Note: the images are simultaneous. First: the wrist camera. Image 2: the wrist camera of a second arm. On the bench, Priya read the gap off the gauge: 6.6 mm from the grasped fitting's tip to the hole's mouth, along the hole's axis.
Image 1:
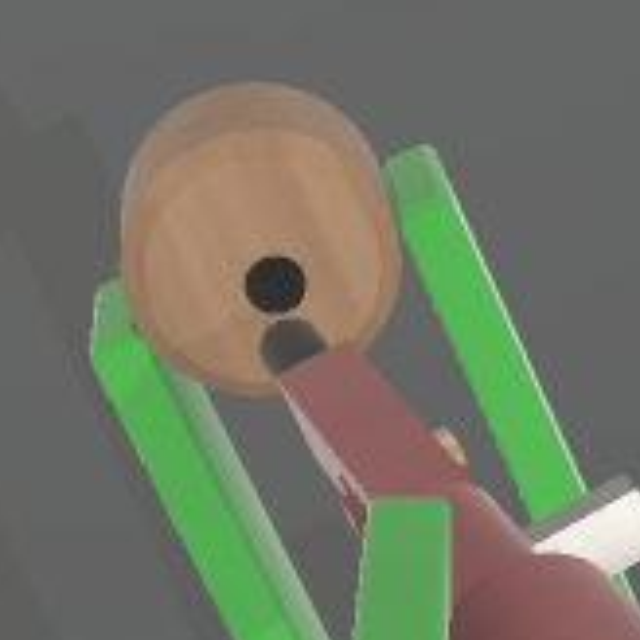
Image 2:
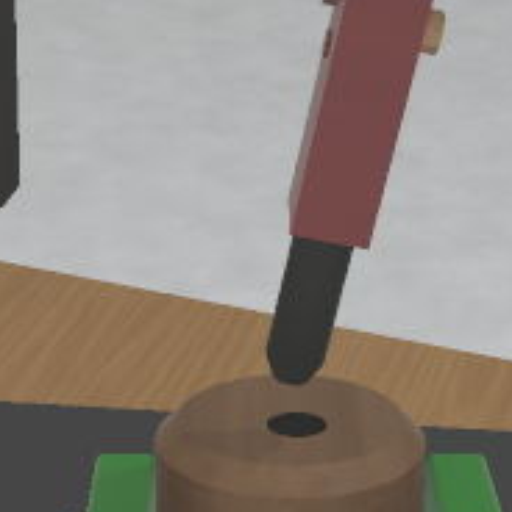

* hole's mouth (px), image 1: [275, 285]
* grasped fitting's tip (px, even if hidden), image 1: [283, 338]
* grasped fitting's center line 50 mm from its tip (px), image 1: [445, 539]
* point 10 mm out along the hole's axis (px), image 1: [280, 318]
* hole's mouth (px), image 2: [297, 424]
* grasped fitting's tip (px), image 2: [289, 376]
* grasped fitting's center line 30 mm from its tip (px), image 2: [359, 93]
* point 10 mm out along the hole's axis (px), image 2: [298, 333]
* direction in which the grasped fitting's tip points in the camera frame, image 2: [-0.20, 0.87, 0.44]
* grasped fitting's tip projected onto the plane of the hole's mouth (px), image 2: [289, 437]
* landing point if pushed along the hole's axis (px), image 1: [280, 316]
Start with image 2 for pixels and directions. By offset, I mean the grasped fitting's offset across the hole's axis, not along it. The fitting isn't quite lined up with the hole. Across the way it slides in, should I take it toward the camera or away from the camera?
away
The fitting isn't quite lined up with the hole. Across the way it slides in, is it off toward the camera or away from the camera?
toward
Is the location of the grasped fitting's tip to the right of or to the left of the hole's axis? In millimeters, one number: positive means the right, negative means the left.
-1
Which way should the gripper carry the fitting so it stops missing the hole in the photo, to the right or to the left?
It should carry it to the right.
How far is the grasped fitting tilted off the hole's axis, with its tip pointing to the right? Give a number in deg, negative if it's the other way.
-12
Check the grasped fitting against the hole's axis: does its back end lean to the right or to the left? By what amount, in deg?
right, 12°
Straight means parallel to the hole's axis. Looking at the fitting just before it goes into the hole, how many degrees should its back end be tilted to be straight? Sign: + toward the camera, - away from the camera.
-4°
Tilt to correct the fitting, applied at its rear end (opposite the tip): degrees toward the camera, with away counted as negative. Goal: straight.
-4°
